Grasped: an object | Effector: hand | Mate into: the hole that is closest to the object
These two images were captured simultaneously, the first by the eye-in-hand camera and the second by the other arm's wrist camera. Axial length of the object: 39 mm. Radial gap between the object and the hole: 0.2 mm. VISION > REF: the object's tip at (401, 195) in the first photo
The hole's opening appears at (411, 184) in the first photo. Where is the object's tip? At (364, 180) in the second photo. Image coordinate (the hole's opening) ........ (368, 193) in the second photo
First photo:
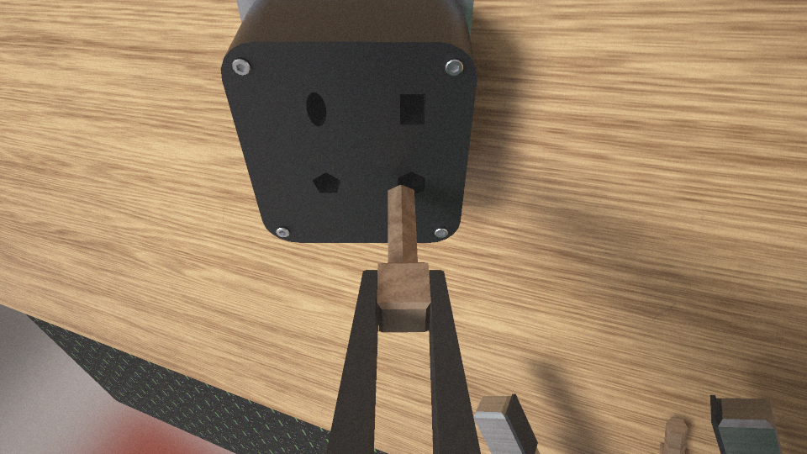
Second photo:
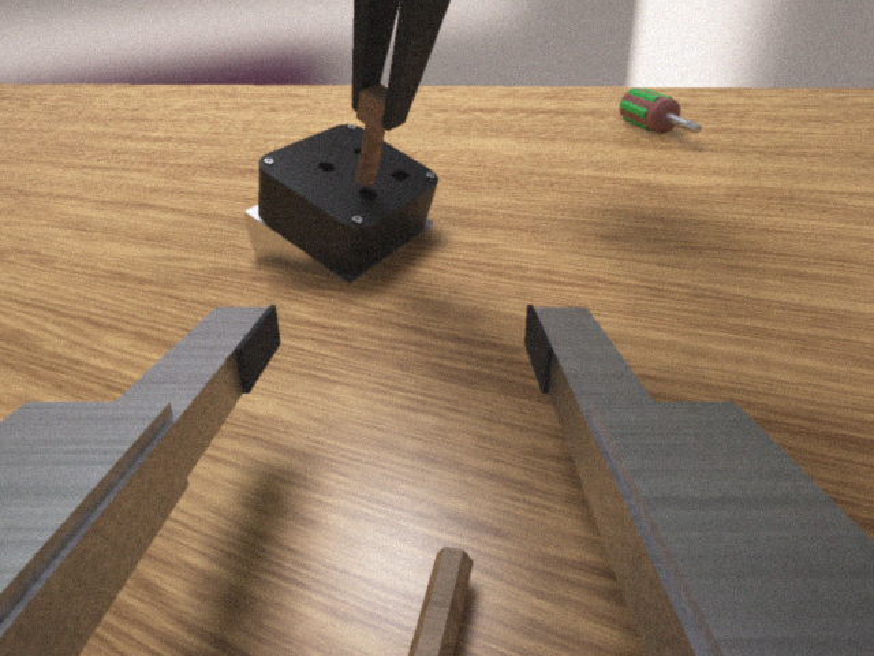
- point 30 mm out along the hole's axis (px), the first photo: (412, 270)
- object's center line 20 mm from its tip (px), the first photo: (402, 253)
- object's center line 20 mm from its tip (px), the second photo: (373, 137)
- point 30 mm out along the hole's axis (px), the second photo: (381, 127)
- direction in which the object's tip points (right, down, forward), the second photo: [-0.26, 0.63, 0.73]
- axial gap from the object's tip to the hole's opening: 4.7 mm
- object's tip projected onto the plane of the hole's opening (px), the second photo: (363, 190)
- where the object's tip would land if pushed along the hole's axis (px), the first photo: (401, 184)

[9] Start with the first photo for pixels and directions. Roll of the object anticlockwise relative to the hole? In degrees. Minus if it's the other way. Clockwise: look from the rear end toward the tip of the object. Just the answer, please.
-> 0

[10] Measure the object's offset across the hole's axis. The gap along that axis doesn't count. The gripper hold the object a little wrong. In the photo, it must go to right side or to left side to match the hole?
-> Right side

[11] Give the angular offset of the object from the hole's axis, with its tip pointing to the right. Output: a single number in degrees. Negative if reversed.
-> -1

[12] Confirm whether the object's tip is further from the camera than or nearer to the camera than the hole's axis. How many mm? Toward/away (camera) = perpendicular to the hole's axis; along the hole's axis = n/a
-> 0.1 mm nearer

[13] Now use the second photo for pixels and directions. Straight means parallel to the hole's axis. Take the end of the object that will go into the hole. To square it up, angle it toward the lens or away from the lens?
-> Toward the lens

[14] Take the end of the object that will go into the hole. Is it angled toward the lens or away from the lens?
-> Away from the lens
